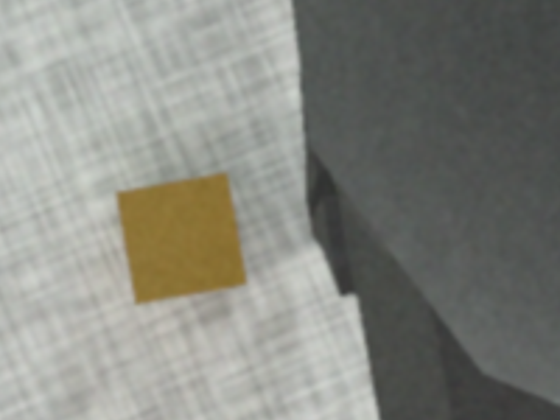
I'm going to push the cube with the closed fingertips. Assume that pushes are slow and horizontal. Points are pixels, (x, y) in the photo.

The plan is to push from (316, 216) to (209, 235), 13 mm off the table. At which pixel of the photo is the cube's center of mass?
(179, 241)

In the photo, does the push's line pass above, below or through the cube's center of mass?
Through it

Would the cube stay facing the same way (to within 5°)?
Yes
